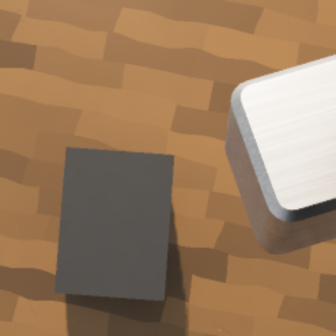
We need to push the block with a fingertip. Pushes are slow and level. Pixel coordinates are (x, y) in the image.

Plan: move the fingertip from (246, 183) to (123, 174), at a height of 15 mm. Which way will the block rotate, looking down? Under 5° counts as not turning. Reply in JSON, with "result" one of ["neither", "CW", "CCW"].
{"result": "CCW"}
